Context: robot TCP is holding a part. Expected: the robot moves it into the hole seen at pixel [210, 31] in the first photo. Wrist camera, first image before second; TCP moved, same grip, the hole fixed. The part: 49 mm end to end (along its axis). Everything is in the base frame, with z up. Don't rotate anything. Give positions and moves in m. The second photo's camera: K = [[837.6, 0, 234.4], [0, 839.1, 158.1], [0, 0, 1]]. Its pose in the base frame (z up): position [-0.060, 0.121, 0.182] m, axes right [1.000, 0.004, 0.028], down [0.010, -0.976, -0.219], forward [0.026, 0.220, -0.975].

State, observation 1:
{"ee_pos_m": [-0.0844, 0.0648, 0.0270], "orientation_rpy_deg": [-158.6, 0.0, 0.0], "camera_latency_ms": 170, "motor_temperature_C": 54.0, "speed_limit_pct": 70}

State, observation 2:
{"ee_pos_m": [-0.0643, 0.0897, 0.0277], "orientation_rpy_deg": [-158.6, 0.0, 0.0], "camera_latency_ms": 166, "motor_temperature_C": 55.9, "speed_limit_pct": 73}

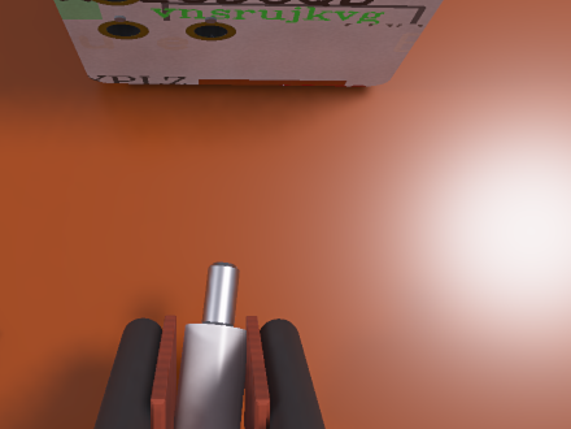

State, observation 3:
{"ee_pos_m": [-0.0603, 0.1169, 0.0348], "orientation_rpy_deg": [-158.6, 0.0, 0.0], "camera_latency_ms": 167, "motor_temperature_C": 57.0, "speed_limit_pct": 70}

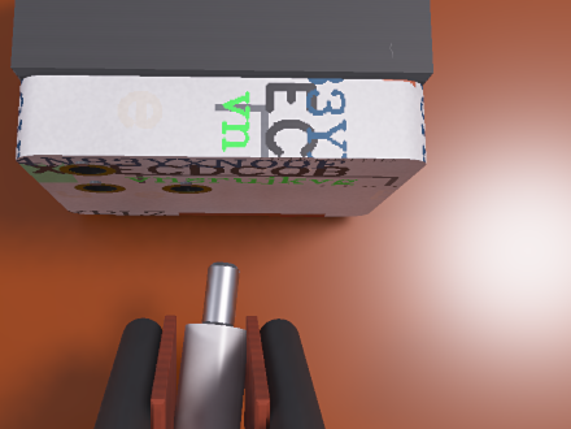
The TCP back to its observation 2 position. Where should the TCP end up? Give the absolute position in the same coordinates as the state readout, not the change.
[-0.0643, 0.0897, 0.0277]
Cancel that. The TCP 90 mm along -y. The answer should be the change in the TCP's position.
[0.0000, -0.0900, 0.0000]
